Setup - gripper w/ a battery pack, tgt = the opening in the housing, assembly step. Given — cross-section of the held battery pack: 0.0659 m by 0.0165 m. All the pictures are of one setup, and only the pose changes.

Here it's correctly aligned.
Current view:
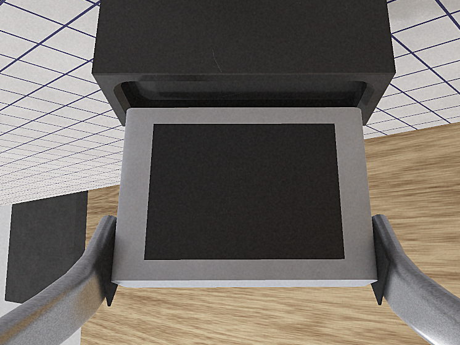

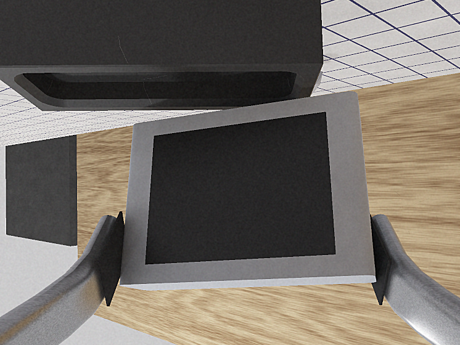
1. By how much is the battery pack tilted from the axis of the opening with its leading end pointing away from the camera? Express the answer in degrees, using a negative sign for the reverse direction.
+9
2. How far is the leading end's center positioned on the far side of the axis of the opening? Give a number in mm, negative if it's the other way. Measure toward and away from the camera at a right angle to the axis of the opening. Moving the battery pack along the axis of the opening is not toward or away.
+9.1
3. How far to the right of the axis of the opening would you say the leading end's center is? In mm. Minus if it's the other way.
+22.3
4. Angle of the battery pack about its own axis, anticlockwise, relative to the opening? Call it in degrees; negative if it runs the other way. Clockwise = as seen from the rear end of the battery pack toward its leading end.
+17
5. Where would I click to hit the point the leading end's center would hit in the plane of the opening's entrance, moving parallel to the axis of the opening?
[243, 104]

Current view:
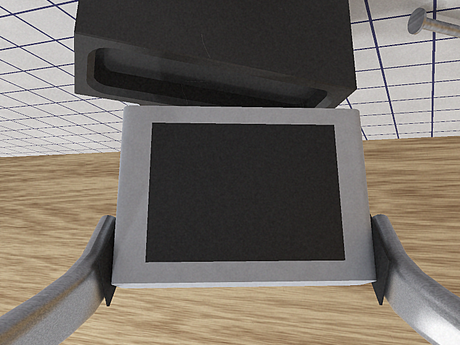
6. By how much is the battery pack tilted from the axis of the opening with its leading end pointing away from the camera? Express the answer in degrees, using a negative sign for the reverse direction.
-2
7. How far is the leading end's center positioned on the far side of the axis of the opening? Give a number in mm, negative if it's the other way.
-3.2
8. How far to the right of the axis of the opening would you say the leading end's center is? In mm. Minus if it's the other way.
+8.3
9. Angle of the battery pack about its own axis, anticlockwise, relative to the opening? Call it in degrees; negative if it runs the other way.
+16
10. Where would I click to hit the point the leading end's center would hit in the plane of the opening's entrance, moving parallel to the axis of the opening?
[242, 87]
